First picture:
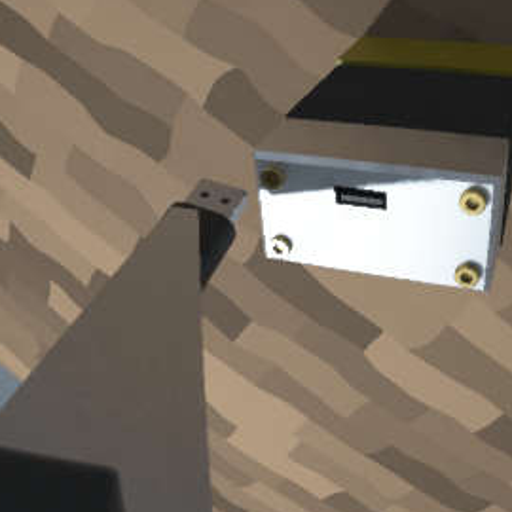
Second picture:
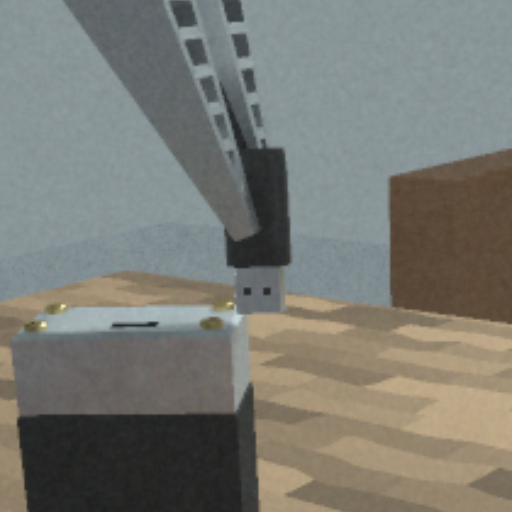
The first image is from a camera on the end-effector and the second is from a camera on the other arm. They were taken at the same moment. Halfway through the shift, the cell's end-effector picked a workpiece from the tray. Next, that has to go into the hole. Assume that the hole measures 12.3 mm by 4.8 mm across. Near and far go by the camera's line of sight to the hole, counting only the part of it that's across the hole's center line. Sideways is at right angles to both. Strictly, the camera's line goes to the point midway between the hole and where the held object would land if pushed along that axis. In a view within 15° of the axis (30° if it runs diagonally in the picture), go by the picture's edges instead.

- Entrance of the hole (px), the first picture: [360, 197]
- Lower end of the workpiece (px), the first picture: [225, 190]
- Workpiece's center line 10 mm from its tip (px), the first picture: [206, 216]
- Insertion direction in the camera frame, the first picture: [0.36, -0.46, 0.81]
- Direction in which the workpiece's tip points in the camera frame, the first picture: [0.33, -0.58, 0.74]
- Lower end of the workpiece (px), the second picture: [261, 312]
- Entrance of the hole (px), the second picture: [134, 324]
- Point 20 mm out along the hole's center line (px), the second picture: [128, 248]
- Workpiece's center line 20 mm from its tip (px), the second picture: [257, 233]
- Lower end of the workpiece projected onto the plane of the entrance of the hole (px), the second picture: [261, 321]
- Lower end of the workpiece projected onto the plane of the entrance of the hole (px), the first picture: [229, 186]
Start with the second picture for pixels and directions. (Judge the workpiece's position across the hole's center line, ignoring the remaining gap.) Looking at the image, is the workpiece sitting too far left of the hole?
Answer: No
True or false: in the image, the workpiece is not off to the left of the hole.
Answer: True
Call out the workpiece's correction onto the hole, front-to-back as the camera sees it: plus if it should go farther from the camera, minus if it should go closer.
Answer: +5 mm
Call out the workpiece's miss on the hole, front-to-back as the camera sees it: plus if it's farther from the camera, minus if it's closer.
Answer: -5 mm
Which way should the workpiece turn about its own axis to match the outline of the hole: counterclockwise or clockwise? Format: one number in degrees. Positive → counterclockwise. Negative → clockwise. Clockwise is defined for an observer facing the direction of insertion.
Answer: 12.5
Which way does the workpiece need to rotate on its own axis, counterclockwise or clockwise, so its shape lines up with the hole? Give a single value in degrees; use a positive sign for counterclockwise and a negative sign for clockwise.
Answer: 12.5
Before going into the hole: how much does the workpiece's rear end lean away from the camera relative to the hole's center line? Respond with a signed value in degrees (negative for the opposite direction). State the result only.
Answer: 8.1
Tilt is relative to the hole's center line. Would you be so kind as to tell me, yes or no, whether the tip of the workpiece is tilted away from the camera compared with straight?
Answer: No
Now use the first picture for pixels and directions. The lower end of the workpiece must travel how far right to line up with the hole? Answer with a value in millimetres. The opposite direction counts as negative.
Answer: 25
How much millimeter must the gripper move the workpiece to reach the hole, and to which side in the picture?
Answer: 25 mm to the right
